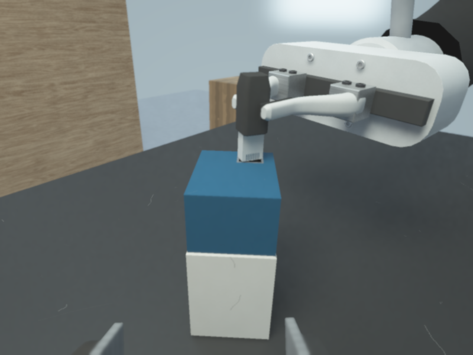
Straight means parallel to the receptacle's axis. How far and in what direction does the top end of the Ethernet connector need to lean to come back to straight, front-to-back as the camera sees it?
3.1° away from the camera
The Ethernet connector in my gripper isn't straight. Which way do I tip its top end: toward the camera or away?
Away from the camera.
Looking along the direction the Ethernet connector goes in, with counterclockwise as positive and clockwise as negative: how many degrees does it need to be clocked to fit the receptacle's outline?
-23.3°
